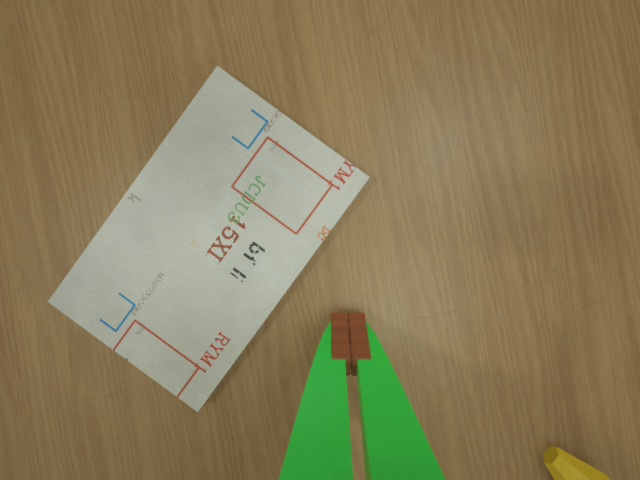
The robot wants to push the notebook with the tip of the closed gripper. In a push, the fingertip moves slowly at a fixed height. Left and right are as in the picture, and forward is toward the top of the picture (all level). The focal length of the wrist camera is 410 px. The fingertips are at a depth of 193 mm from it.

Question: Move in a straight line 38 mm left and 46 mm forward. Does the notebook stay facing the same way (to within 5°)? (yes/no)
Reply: no
